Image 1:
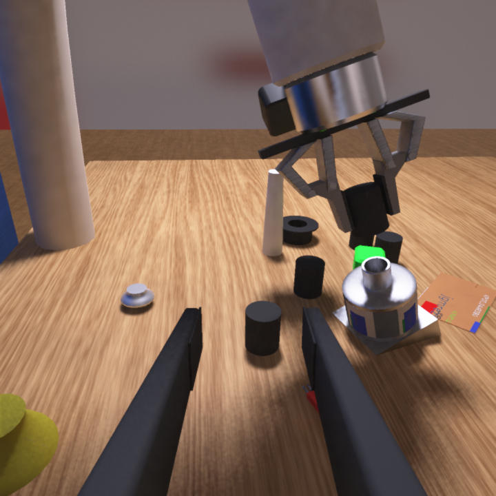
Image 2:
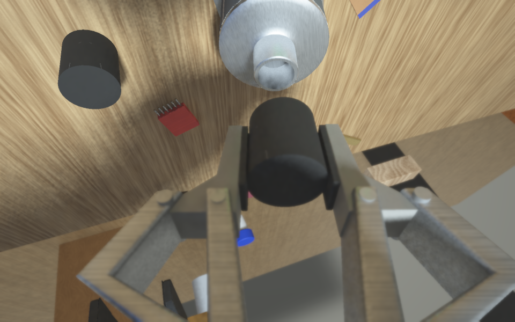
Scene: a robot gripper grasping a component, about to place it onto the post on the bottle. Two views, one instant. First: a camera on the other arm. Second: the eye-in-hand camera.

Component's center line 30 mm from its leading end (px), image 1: [360, 191]
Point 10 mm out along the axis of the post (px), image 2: [277, 91]
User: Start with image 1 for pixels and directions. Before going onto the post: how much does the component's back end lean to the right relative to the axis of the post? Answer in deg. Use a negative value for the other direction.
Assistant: -7.0
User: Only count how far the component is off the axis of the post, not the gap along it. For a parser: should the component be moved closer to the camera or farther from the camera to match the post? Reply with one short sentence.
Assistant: It should be moved closer to the camera.
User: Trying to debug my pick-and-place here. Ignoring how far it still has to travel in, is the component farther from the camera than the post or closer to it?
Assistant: Farther
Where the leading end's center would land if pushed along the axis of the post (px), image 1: [374, 263]
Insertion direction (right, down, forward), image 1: [0.26, 0.80, 0.54]
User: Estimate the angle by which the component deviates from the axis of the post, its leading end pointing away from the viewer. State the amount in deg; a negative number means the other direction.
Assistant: -13.4
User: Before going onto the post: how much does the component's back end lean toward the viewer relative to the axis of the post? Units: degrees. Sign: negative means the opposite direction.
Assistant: -13.4
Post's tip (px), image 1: [375, 264]
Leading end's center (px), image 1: [370, 229]
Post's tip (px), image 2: [276, 75]
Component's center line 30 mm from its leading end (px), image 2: [286, 179]
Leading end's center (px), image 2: [281, 124]
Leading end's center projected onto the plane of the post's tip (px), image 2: [276, 72]
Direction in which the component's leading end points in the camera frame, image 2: [0.00, -0.71, 0.71]
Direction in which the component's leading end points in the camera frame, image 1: [0.33, 0.90, 0.30]
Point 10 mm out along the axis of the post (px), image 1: [374, 254]
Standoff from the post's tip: 31.1 mm
